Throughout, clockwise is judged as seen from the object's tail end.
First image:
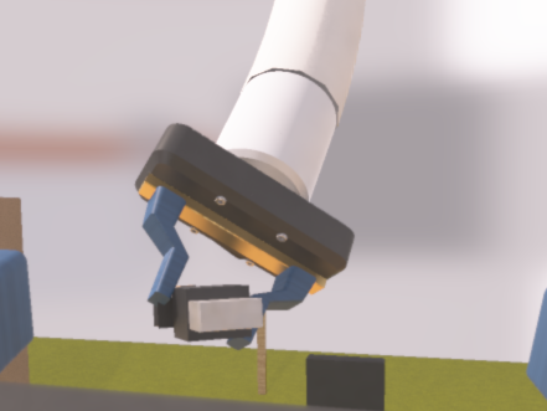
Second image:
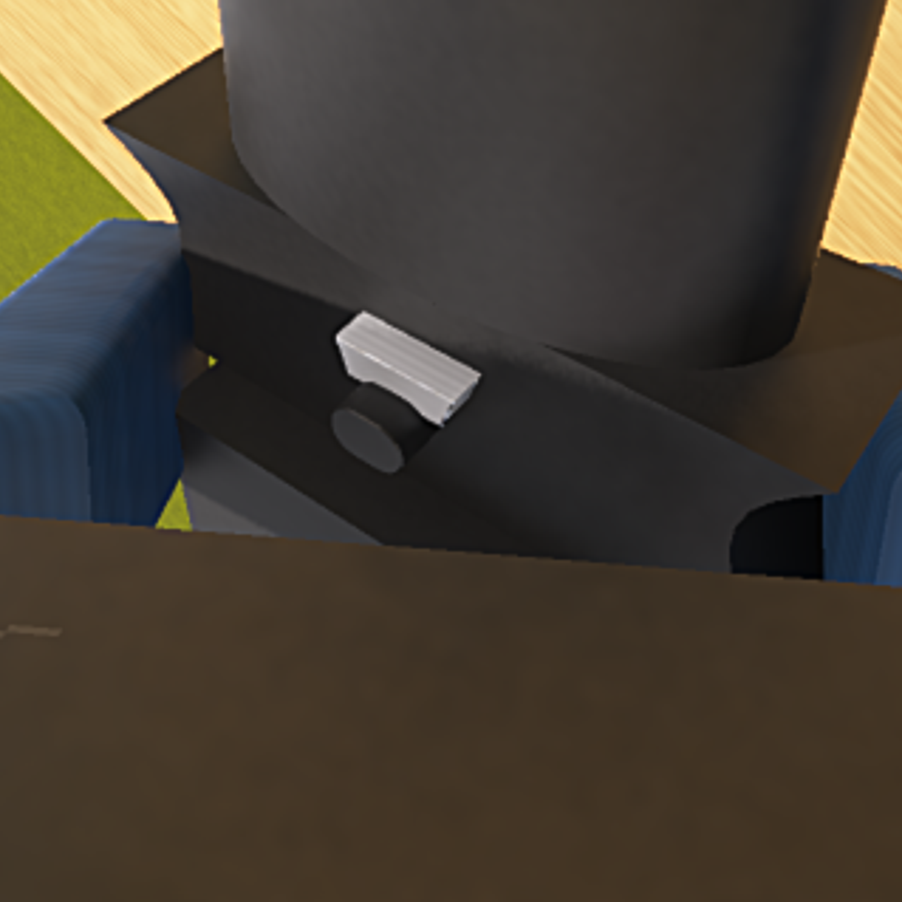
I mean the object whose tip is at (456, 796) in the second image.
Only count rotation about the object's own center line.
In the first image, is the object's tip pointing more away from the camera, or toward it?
Toward
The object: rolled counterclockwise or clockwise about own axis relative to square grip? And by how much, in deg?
Clockwise, 32°
